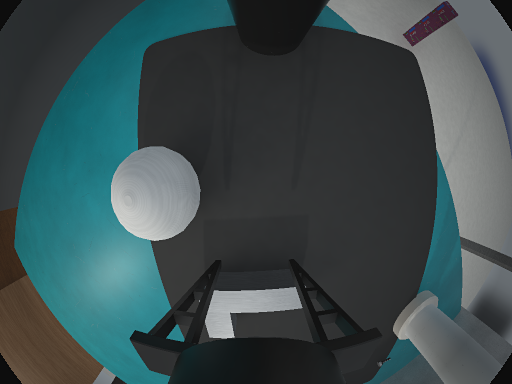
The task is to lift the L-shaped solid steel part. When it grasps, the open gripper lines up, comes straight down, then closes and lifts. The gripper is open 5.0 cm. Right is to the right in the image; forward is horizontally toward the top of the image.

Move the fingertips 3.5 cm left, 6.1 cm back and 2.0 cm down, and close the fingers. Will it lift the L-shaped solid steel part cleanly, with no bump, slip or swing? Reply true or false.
true

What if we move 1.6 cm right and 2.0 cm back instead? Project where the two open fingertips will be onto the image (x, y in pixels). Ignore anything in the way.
(243, 285) and (306, 282)

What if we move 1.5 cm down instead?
(224, 254) and (285, 254)

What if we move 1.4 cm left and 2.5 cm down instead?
(209, 249) and (267, 249)

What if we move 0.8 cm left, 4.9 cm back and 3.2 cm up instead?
(210, 336) and (279, 338)
